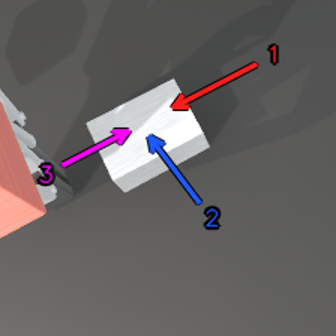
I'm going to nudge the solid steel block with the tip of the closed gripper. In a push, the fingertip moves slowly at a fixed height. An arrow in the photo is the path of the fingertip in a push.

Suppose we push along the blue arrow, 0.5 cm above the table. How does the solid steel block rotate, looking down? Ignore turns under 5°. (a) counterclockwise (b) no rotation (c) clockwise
b
